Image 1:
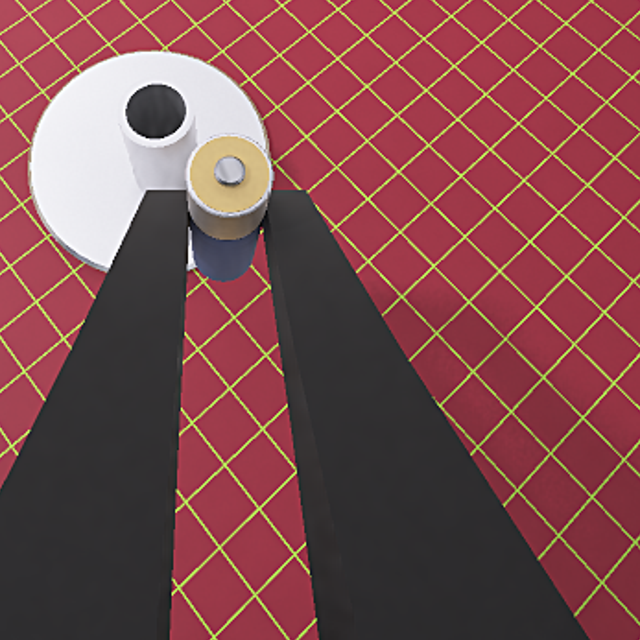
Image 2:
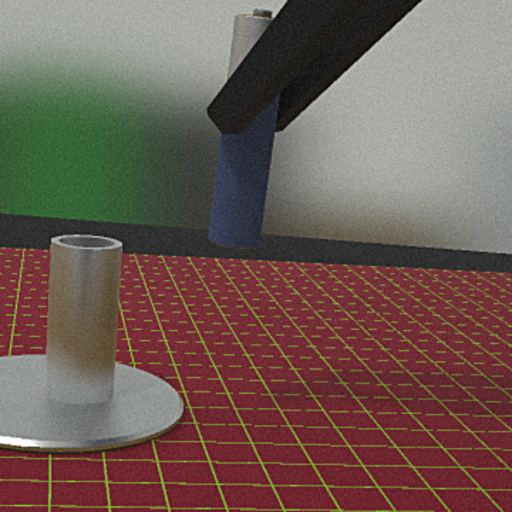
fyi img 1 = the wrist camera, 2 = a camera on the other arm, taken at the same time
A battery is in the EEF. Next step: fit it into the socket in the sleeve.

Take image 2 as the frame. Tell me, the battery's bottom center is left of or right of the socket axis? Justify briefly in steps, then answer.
Bottom at [233, 243], socket at [86, 241]
Gap along the axis ≈ 2.9 mm
Pushed straight in, it lands at [232, 257]
Its miss has a component of 146.2 px right
Scale that way ≈ 4.9 px/mm
Offset = 146.2 / 4.9 = 29.8 mm
Final answer: Right
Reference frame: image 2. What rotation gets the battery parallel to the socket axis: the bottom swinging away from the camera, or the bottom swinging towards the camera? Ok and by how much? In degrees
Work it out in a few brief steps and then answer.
If it were straight, the battery would be seen about 79° from end-on
It's seen about 79° from end-on
Its top leans 79 - 79 = 0°
Final answer: 0°
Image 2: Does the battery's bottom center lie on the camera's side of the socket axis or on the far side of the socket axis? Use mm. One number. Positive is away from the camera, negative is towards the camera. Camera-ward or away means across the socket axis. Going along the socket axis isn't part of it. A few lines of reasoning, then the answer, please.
Image 2: bottom at [233, 243], socket at [86, 241]
Image 1: bottom at [223, 251], socket at [155, 111]
Let g be the gap along the axis, d the offset away from image 2's camera, and s the offset to the right in image 2
s ≈ 29.9 mm
In image 2 it looks 1.4 mm out along the axis: 0.98 g + 0.19 d - 0.01 s = 1.4
In image 1 it looks 7.1 mm across the axis (right is positive): 0.92 d + 0.39 s = 7.1
Solving: g = 2.7 mm, d = -5.0 mm
Final answer: -5.0
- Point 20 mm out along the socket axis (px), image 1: [147, 61]
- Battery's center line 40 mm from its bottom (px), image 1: [228, 183]
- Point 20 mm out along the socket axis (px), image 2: [91, 144]
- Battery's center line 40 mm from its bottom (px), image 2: [259, 38]
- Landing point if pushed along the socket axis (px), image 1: [223, 255]
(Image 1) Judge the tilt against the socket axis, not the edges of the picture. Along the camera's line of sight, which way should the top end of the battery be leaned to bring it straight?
Away from the camera
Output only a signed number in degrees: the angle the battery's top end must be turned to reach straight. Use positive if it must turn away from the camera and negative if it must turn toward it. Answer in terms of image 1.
2
